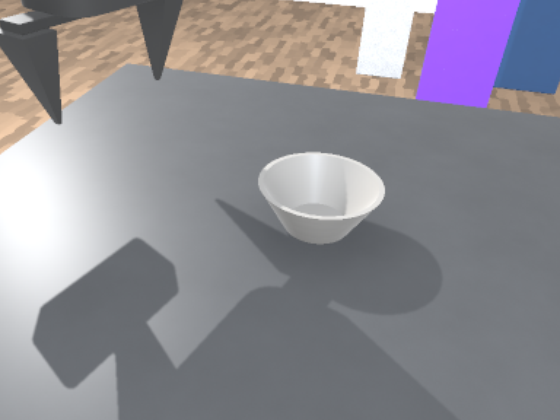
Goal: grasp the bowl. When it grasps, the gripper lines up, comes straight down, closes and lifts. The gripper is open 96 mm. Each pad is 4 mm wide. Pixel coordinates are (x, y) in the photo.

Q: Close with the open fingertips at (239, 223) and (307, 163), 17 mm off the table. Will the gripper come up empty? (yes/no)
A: yes
